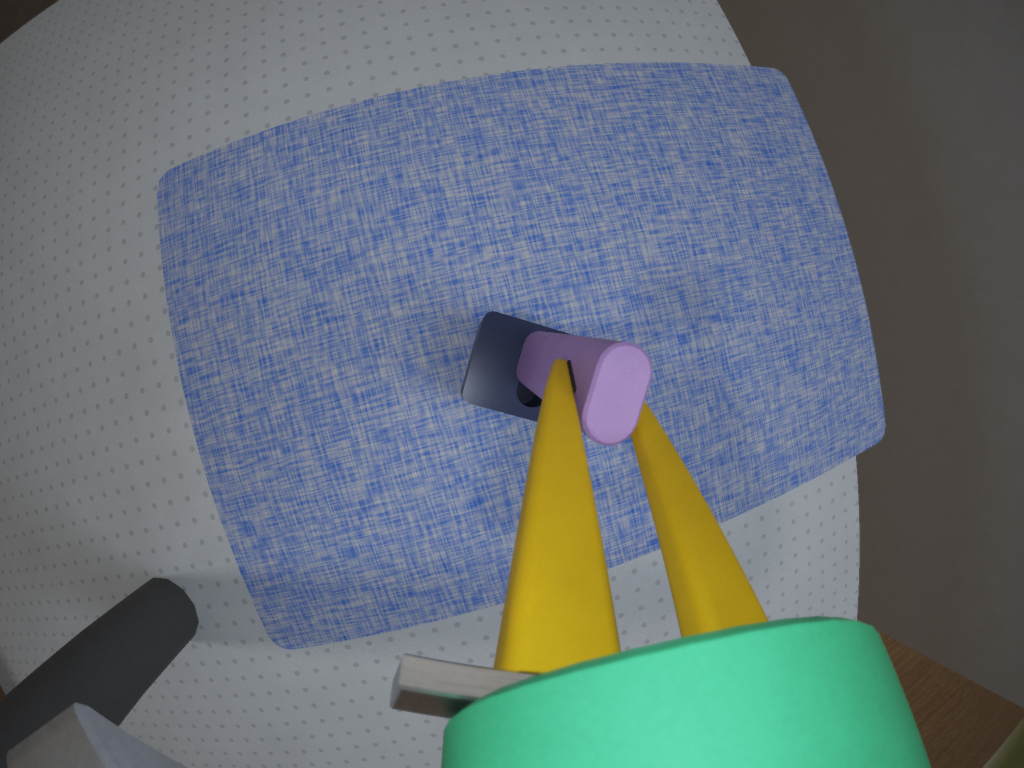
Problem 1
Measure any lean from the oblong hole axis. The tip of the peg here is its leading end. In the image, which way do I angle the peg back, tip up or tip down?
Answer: Tip down

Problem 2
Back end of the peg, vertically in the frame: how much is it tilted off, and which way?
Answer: 6.9°, down

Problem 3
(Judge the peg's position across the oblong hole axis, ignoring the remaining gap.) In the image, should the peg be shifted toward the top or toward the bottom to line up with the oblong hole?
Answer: Toward the bottom

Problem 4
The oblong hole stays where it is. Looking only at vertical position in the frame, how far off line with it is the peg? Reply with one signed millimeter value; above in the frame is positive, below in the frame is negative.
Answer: +11 mm

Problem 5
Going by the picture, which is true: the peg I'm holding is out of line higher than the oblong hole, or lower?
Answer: higher
